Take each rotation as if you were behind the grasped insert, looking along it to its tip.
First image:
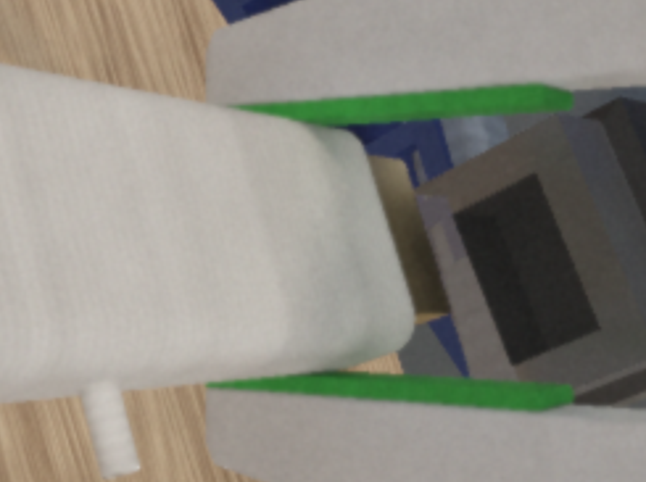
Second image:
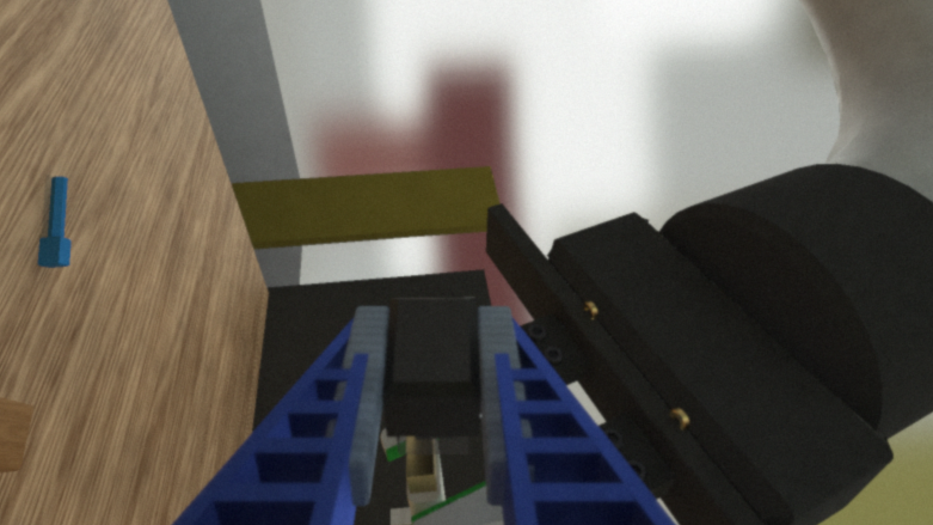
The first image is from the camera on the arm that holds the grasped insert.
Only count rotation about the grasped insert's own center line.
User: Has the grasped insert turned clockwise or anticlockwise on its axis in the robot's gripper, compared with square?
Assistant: Anticlockwise

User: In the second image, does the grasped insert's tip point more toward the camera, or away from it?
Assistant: Toward
